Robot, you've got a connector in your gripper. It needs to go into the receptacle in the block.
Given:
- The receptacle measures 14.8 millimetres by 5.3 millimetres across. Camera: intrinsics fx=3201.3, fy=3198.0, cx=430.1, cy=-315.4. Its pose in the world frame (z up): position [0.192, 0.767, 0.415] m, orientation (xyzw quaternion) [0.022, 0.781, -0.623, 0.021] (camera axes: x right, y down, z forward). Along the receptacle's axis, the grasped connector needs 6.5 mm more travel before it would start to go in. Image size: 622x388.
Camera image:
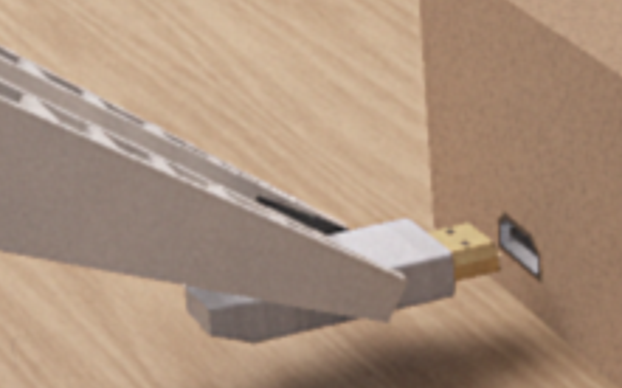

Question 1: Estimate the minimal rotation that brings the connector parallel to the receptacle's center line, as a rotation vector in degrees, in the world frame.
[0, 0, 0]
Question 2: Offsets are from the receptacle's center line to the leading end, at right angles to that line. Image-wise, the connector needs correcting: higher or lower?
Lower
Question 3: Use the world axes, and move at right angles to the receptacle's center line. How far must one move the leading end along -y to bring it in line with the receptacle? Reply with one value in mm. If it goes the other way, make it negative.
0.1
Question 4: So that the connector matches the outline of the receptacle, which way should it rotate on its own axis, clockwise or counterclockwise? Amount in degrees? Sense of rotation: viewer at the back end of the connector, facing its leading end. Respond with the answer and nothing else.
Clockwise, 2 deg
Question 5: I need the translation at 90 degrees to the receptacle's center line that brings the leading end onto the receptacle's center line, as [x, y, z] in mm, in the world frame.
[0.0, -0.1, -1.3]
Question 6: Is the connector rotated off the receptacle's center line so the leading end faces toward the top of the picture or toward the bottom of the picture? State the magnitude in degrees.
0 deg
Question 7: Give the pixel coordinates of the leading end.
[482, 245]
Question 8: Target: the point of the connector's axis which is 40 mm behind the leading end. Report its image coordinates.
[254, 298]
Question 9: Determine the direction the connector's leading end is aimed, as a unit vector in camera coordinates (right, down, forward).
[0.92, -0.15, 0.37]
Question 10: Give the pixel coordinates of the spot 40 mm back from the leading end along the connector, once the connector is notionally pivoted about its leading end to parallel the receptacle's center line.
[253, 296]
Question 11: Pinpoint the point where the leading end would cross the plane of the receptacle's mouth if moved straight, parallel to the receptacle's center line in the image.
[518, 237]
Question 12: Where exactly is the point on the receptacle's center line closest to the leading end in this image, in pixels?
[482, 252]
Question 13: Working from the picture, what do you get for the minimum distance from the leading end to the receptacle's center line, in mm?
1.3 mm
